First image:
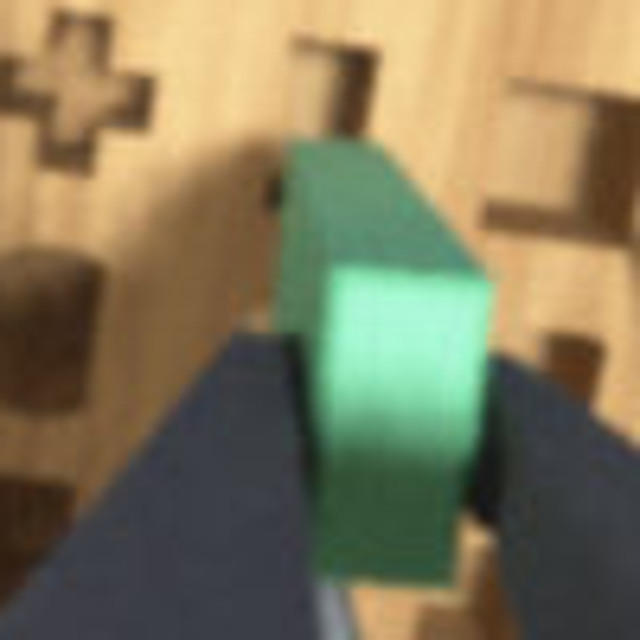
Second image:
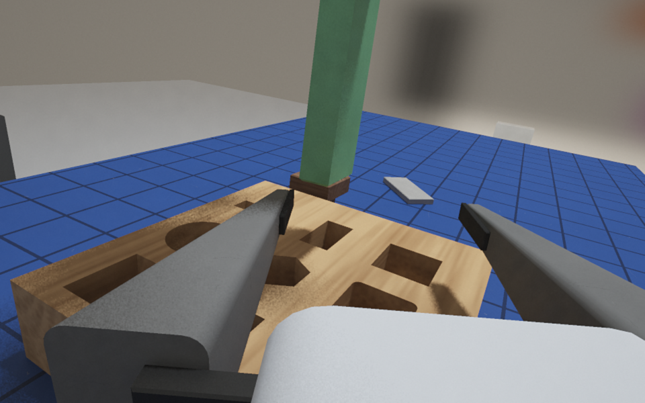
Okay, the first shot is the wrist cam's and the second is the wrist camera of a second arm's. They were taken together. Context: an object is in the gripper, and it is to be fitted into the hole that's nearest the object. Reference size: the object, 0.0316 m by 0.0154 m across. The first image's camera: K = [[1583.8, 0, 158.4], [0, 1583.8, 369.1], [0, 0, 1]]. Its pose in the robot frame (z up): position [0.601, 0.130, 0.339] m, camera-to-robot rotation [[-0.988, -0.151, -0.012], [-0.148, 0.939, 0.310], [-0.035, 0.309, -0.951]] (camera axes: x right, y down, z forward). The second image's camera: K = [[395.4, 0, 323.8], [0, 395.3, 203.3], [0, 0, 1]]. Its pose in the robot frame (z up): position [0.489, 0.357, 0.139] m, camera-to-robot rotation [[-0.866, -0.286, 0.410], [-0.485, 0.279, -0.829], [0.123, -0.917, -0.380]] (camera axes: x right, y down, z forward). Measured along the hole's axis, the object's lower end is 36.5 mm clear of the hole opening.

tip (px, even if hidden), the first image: (326, 231)
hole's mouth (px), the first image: (322, 130)
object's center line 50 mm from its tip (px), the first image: (346, 290)
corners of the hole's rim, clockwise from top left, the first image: (291, 35), (383, 48), (351, 222), (263, 209)
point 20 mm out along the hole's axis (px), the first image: (329, 149)
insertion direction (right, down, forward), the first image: [0.04, -0.31, 0.95]
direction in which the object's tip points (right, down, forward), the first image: [0.05, -0.25, 0.97]
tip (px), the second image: (326, 178)
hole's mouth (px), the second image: (327, 234)
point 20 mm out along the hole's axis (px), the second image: (332, 201)
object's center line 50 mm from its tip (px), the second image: (341, 75)
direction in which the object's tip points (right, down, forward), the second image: [-0.13, 0.94, 0.32]
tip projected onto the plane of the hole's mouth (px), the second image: (318, 241)
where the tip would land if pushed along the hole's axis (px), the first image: (313, 188)
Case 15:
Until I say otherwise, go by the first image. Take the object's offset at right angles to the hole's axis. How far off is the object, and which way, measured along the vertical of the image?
11 mm toward the bottom
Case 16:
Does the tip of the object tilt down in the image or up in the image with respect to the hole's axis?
down
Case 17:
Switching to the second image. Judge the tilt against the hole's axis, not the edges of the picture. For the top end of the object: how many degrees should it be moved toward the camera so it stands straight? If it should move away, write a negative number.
+4°
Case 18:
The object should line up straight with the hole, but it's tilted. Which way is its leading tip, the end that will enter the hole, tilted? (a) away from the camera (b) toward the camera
b
